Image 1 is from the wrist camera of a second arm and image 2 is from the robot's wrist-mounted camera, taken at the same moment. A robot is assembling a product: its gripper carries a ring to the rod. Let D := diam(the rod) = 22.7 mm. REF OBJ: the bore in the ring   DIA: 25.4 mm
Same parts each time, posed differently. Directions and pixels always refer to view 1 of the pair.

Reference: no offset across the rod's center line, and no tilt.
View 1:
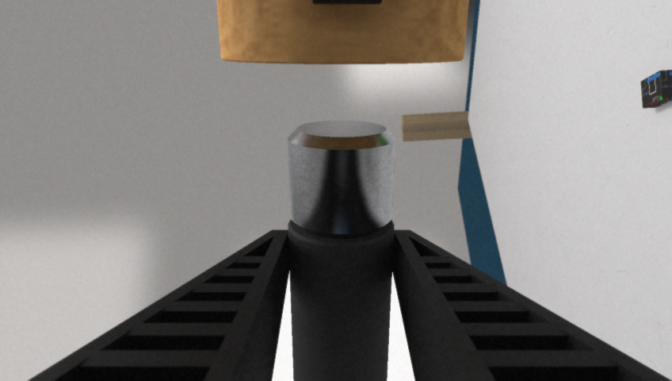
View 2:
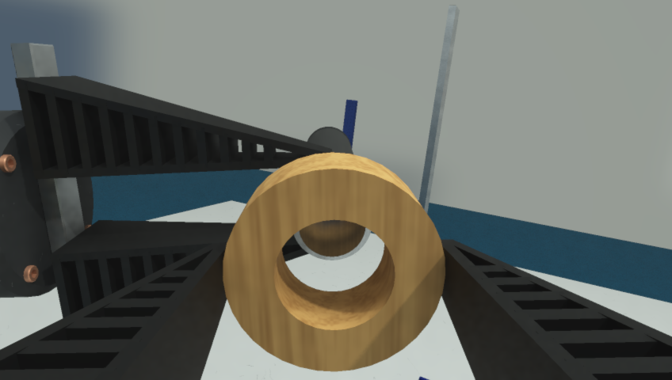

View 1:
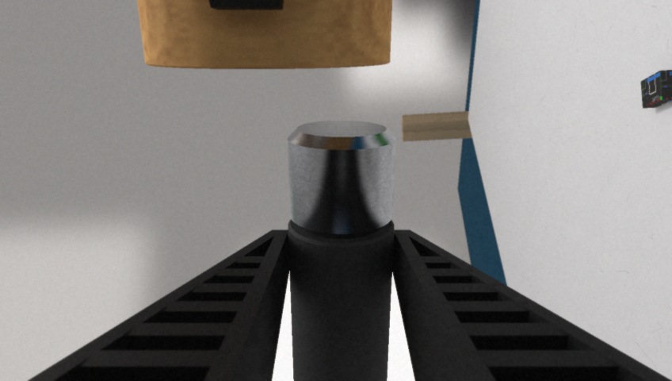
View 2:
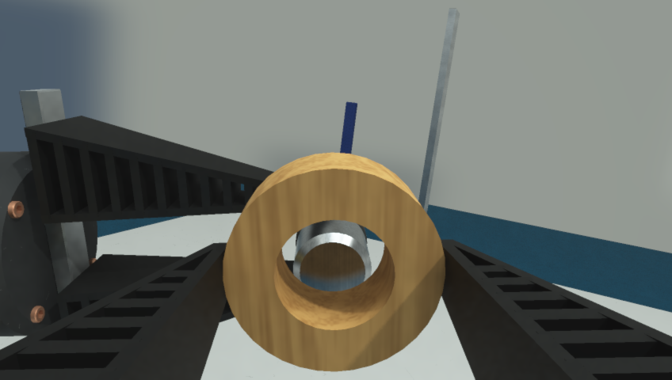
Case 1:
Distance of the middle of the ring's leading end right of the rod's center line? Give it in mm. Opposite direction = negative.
-13.9

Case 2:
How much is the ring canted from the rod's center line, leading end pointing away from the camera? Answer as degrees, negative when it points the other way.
0
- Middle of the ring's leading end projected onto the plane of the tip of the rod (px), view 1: (274, 128)
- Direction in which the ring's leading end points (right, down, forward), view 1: [0.00, 0.95, 0.32]
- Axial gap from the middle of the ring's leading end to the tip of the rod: 13.1 mm

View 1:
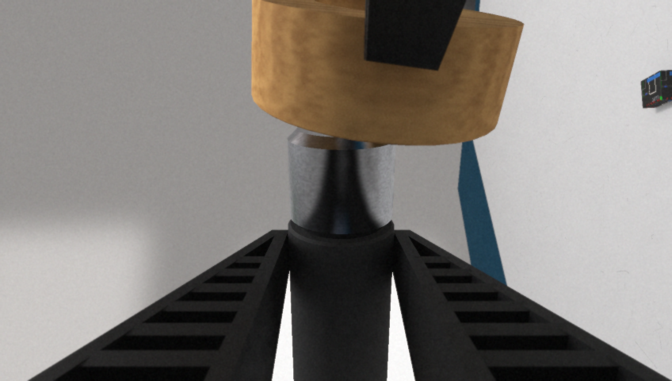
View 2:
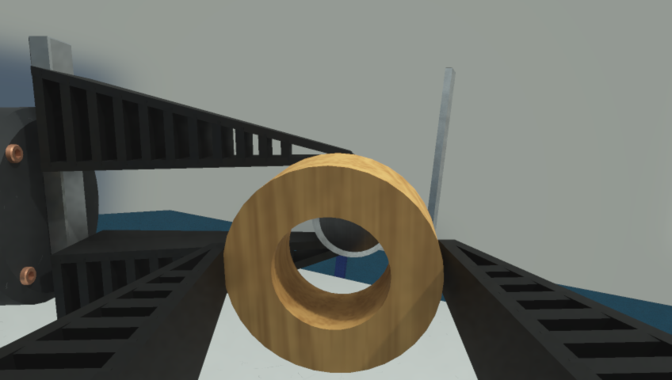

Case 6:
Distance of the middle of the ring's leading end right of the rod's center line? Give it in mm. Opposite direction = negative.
6.3

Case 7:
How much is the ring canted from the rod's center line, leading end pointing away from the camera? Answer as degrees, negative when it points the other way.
8
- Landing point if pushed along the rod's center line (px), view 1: (372, 131)
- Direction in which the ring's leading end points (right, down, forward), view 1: [-0.09, 0.89, 0.45]
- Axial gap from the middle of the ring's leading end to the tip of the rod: 6.0 mm

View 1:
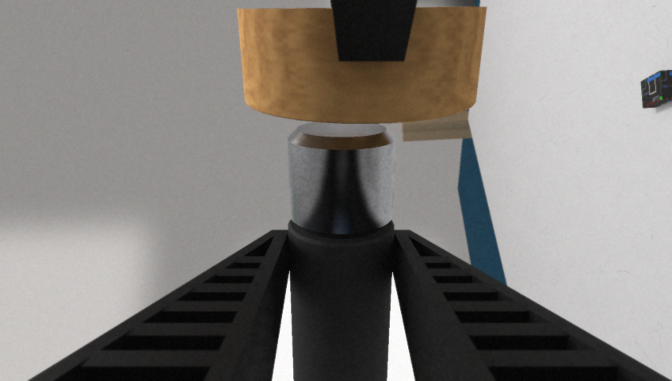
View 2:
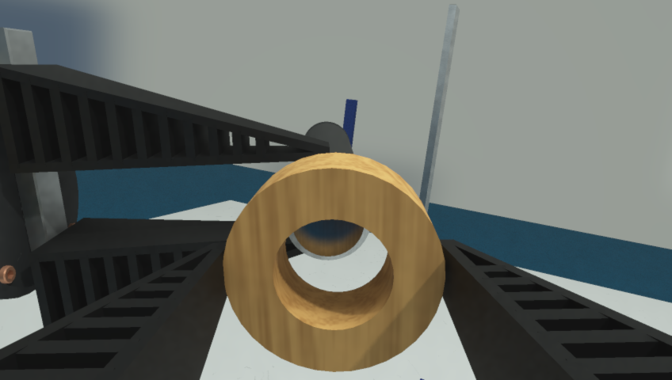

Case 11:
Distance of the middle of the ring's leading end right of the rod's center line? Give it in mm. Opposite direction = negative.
3.6

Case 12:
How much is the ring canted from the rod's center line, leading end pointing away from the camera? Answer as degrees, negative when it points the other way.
4
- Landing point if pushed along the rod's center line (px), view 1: (358, 126)
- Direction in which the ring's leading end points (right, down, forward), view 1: [0.01, 0.92, 0.38]
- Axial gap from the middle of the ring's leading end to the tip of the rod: 6.1 mm

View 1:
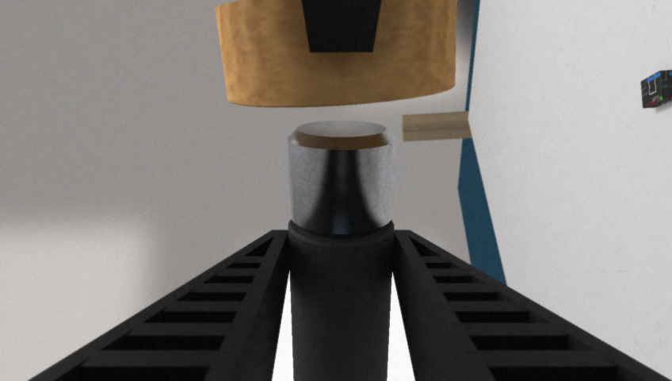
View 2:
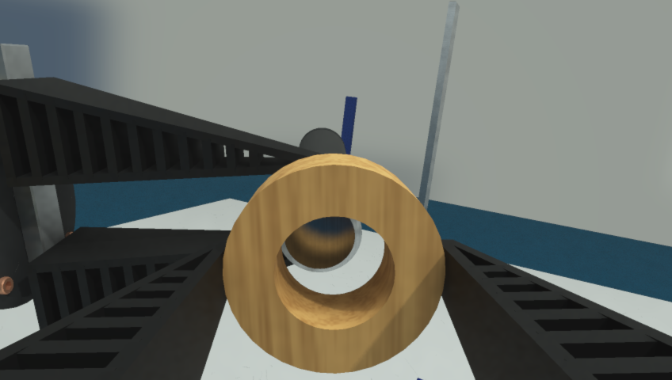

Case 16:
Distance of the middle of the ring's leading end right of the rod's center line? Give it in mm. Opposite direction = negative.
-0.2

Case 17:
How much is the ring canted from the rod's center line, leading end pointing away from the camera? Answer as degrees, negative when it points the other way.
0
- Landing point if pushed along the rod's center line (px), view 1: (340, 125)
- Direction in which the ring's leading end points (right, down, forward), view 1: [0.07, 0.95, 0.32]
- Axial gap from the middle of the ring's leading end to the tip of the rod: 7.3 mm
